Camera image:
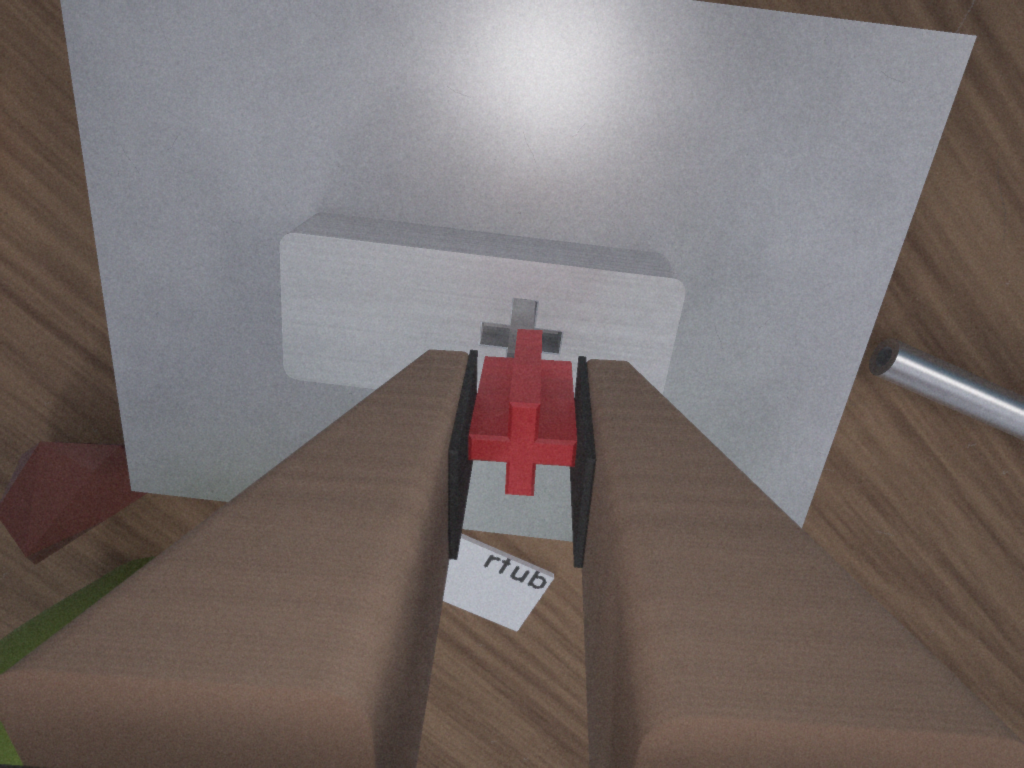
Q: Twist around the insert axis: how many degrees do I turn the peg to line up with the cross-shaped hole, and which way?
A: 4°, clockwise
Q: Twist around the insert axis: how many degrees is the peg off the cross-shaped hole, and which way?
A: 4°, counterclockwise
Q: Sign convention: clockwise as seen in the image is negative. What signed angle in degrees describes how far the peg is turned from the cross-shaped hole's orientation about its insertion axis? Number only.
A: 4
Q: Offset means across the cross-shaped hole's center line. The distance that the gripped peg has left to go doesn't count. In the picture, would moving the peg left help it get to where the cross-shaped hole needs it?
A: Yes
